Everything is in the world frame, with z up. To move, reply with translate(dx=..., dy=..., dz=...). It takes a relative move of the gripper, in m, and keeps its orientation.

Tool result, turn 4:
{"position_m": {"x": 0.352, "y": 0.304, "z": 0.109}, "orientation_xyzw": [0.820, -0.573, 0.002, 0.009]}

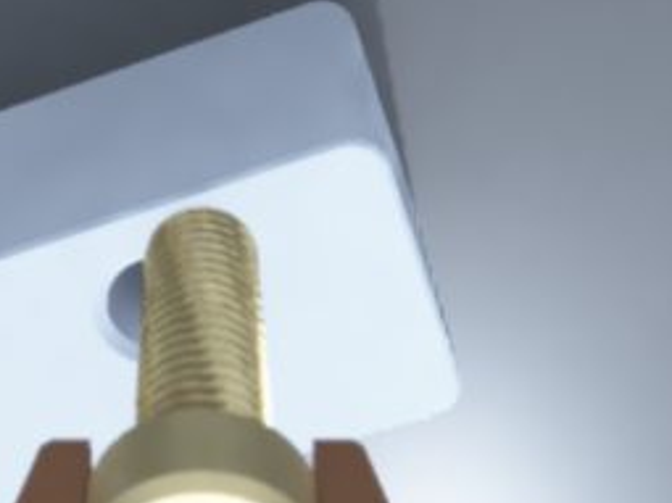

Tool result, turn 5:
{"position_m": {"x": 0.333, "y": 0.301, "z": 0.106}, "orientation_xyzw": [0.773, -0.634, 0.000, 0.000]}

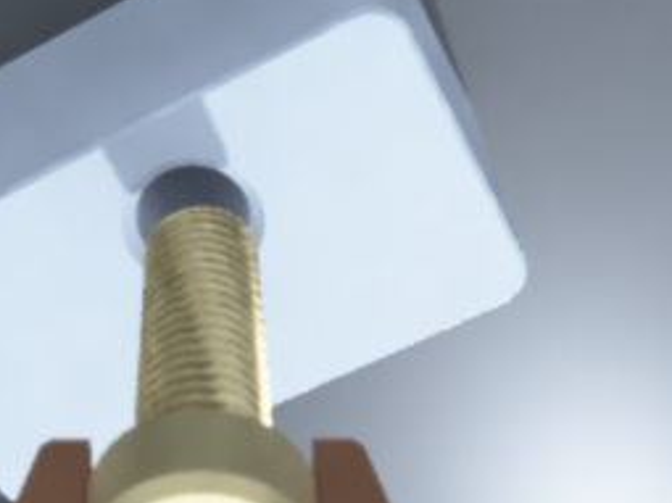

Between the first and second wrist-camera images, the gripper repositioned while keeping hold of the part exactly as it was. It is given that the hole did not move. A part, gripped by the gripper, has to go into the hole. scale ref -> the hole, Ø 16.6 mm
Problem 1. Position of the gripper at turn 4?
{"x": 0.352, "y": 0.304, "z": 0.109}
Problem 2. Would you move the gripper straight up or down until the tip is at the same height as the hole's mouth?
translate(dx=0.000, dy=0.000, dz=-0.009)
